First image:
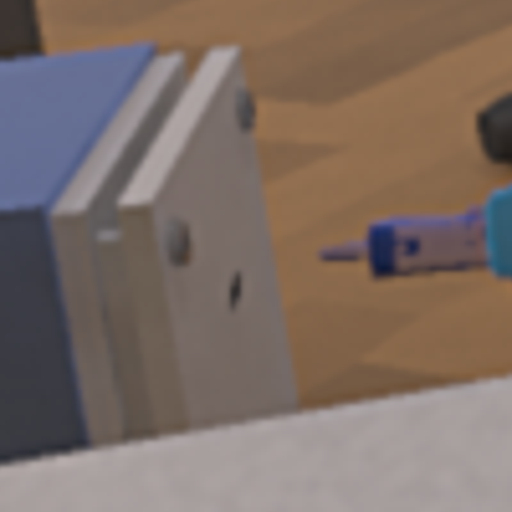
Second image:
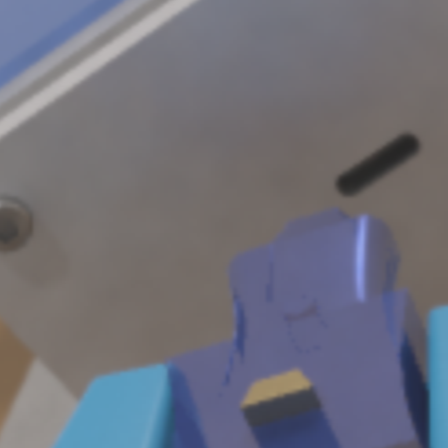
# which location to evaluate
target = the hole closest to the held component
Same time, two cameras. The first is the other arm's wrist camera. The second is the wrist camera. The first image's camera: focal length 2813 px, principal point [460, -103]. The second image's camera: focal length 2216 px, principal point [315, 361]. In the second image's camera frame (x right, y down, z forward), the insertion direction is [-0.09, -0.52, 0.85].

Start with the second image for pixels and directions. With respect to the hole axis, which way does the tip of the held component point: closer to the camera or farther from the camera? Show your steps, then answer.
Tip at [314, 218]
20 mm back along its center line: [314, 386]
If it were straight, that would be at [342, 368]
The difference has a component of 13.1 px farther from the camera
At about 13.44 px/mm, that's 13.1 / 13.44 = 1.0 mm
Its back end leans asin(1.0 / 20) = 3° that way, so its tip points closer to the camera
Answer: Closer
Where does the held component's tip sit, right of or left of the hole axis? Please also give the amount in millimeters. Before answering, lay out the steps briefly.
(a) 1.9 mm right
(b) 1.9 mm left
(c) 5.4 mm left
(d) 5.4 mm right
Tip at [314, 218], hole at [378, 165]
Gap along the axis ≈ 9.7 mm
Pushed straight in, it lands at [302, 157]
Its miss has a component of 72.1 px left
Scale that way ≈ 13.47 px/mm
Offset = 72.1 / 13.47 = 5.4 mm
Answer: c
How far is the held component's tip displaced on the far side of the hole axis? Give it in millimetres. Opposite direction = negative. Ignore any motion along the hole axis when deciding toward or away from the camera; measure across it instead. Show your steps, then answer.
The second image: tip at [314, 218], hole at [378, 165]
The first image: tip at [322, 253], hole at [235, 290]
Let g be the gap along the axis, d the offset away from the second image's camera, and s the offset to the right in the second image
s ≈ -5.4 mm
In the second image it looks 2.5 mm out along the axis: 0.46 g + 0.89 d + 0.03 s = 2.5
In the first image it looks 8.6 mm out along the axis: 0.98 g - 0.02 d + 0.18 s = 8.6
Solving: g = 9.7 mm, d = -2.0 mm
Answer: -2.0
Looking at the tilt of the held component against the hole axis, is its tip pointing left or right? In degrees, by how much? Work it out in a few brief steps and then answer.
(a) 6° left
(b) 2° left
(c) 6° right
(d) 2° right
Tip at [314, 218]
20 mm back along its center line: [314, 386]
If it were straight, that would be at [342, 368]
The difference has a component of 32.2 px left
At about 15.91 px/mm, that's 32.2 / 15.91 = 2.0 mm
Its back end leans asin(2.0 / 20) = 6° that way, so its tip points right
Answer: c
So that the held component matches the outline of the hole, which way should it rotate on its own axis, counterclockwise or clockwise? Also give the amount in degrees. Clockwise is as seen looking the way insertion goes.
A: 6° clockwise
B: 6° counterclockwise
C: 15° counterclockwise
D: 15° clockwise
C
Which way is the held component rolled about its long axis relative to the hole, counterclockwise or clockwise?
Clockwise
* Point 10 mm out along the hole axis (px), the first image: [336, 278]
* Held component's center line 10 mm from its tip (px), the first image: [424, 245]
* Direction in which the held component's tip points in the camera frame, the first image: [-0.97, 0.10, 0.20]
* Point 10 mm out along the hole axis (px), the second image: [394, 228]
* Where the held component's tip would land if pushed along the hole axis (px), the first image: [223, 265]
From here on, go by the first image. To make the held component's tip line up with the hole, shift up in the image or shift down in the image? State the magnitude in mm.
2.5 mm down
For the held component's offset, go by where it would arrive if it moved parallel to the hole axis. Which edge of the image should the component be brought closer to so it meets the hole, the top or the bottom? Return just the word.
bottom
